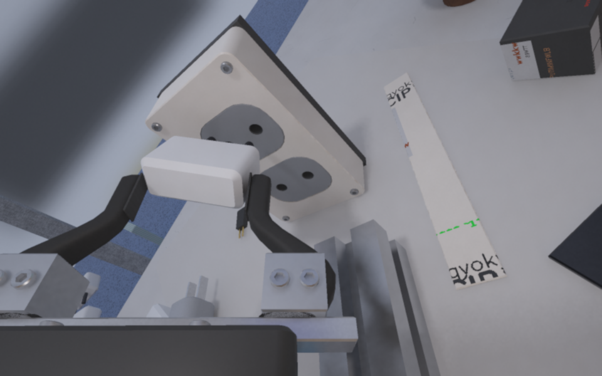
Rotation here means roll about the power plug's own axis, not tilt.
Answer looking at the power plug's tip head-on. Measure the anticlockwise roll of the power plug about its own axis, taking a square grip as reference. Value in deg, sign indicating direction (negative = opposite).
3

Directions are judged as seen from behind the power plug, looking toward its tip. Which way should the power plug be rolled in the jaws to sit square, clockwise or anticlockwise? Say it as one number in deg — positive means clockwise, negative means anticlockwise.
-3

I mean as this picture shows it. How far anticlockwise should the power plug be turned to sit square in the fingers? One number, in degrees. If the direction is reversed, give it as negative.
3
